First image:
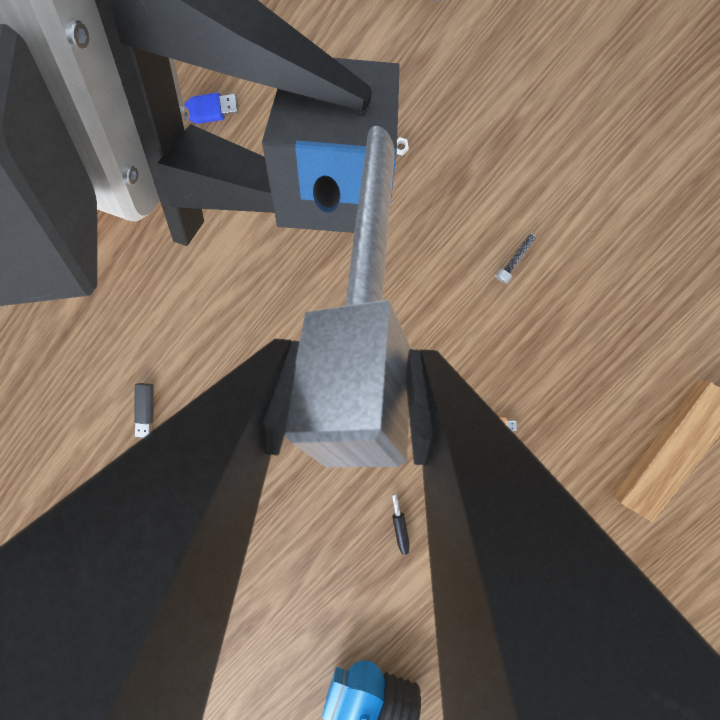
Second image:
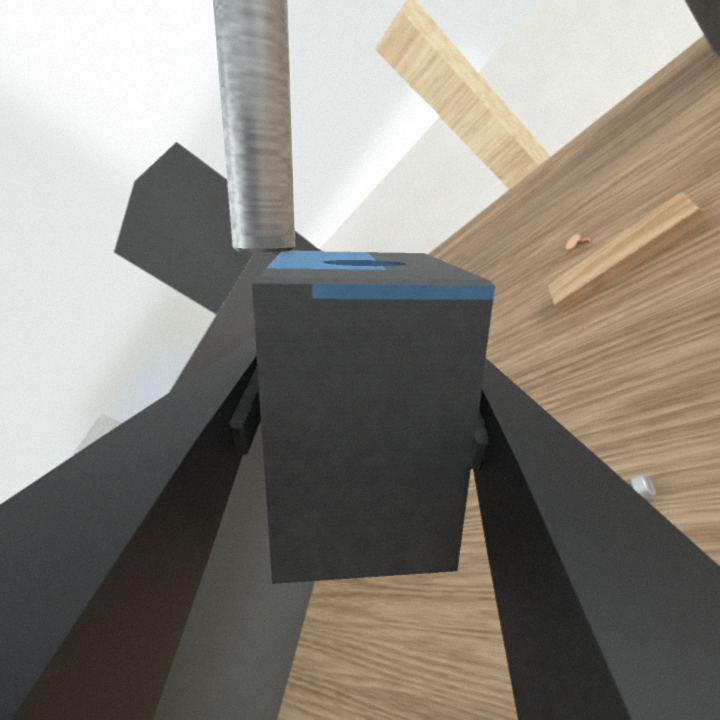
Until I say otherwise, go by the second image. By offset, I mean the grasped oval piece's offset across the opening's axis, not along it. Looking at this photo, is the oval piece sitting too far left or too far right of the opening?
It's sitting too far left.
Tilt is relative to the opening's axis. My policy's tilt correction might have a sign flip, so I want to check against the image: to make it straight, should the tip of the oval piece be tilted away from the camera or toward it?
The tip should be tilted toward the camera.
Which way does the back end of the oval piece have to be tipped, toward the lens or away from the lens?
Away from the lens
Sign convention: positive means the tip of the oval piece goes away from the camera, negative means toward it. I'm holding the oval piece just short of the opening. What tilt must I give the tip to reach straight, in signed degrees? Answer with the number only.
-2
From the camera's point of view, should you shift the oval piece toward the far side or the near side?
The near side
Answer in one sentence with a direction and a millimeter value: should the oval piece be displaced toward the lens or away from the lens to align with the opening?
It should be displaced 12 mm toward the lens.
